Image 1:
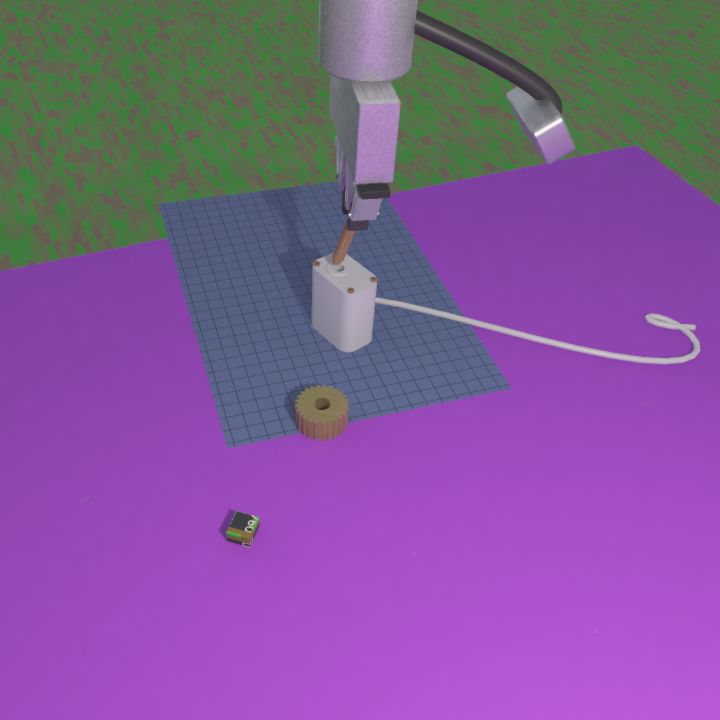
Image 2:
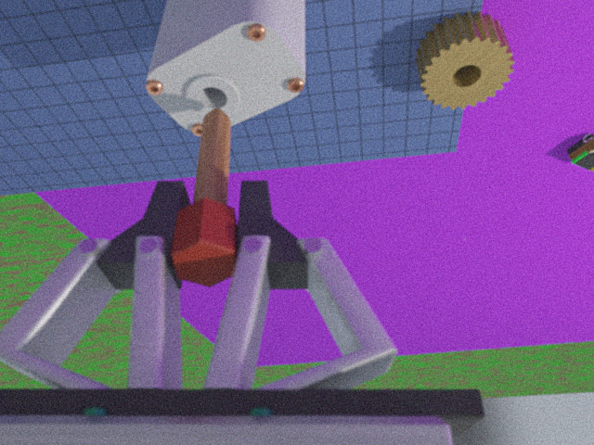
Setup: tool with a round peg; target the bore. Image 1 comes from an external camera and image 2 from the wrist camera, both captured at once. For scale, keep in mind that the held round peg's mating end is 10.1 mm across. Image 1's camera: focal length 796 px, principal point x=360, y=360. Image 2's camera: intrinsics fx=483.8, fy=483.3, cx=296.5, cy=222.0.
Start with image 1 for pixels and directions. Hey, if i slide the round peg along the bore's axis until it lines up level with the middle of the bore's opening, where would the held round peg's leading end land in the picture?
x=335, y=269
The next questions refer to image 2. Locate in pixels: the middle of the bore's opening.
x=213, y=98
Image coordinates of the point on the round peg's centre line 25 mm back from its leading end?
x=214, y=152
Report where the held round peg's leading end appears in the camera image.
x=217, y=114
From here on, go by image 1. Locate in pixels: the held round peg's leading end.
x=335, y=263
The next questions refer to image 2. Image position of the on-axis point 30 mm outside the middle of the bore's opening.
x=204, y=159
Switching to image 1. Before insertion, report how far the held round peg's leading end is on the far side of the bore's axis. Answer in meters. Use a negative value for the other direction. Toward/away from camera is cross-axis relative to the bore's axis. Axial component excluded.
-0.002
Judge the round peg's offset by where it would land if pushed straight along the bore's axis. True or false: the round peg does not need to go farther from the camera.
False
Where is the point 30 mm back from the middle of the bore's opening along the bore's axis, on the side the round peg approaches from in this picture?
x=339, y=238
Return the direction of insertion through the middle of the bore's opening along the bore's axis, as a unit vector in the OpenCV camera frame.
[-0.06, 0.73, 0.69]
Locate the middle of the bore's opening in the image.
x=338, y=267
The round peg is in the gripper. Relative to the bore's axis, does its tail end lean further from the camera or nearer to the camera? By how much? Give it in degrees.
2° nearer
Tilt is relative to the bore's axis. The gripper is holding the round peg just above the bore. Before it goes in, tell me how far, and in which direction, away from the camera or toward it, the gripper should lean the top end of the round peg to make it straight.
2 degrees, away from the camera
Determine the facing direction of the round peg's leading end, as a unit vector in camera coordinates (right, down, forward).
[-0.32, 0.66, 0.68]
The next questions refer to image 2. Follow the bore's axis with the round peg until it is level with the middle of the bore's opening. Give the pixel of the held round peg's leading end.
x=219, y=103
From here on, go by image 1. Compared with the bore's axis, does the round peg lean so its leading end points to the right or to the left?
left
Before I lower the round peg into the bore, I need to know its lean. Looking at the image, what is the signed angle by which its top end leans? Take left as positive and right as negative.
-15°
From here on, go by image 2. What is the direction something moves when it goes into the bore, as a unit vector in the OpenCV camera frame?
[0.00, -0.83, 0.55]
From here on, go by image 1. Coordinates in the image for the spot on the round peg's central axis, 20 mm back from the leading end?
x=343, y=245
